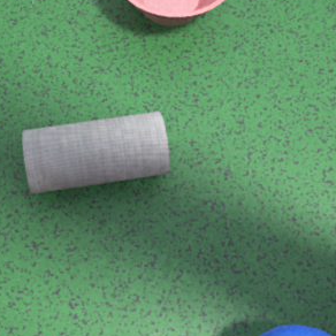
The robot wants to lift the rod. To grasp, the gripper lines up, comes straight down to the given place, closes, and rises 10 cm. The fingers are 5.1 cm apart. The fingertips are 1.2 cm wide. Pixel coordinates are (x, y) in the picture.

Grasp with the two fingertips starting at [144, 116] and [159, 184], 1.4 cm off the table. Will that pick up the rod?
Yes.
